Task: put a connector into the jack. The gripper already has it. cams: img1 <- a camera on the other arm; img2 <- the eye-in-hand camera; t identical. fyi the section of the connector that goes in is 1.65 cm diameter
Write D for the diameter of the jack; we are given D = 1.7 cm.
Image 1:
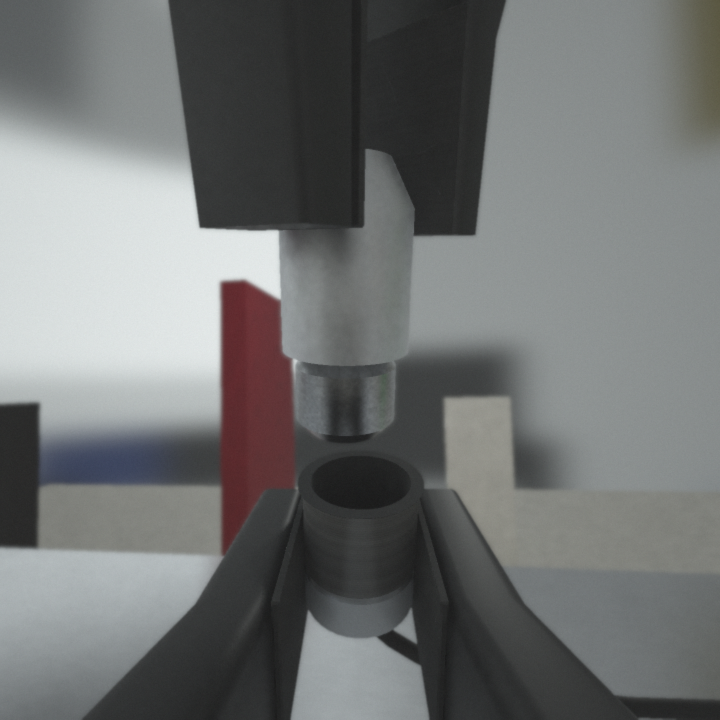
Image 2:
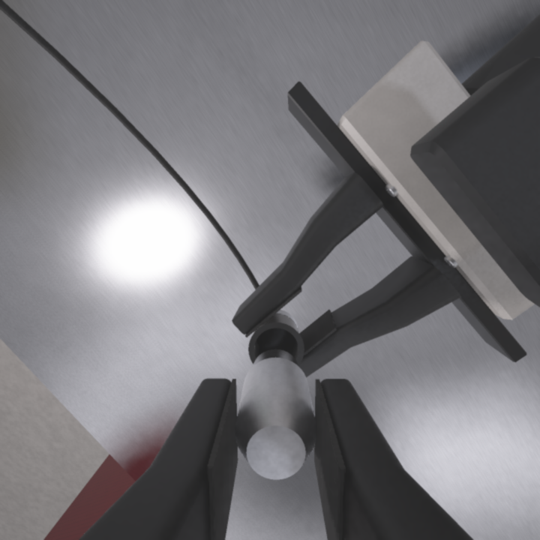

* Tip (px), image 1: [345, 428]
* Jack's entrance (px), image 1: [361, 479]
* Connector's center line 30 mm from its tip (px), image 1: [346, 247]
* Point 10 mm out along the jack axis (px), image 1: [361, 425]
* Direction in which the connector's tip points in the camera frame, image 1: [-0.01, 0.97, 0.26]
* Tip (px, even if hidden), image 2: [275, 368]
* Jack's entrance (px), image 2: [276, 349]
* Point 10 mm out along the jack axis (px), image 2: [276, 360]
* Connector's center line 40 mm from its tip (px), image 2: [275, 445]
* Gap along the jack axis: 8.1 mm
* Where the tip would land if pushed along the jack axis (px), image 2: [275, 359]
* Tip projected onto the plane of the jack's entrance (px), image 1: [345, 471]
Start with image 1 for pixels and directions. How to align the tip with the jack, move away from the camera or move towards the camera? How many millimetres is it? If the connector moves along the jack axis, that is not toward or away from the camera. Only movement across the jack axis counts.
Towards, 2.8 mm
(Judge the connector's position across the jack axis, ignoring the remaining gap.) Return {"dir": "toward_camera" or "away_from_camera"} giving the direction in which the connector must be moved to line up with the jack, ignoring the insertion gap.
{"dir": "toward_camera"}
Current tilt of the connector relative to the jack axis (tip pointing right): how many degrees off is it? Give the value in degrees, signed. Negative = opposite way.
0.0
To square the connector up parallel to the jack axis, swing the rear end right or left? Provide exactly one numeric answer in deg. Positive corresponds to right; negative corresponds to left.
0.0
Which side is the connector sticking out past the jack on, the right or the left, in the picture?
left
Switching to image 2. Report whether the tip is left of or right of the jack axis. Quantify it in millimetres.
Left, 0.2 mm
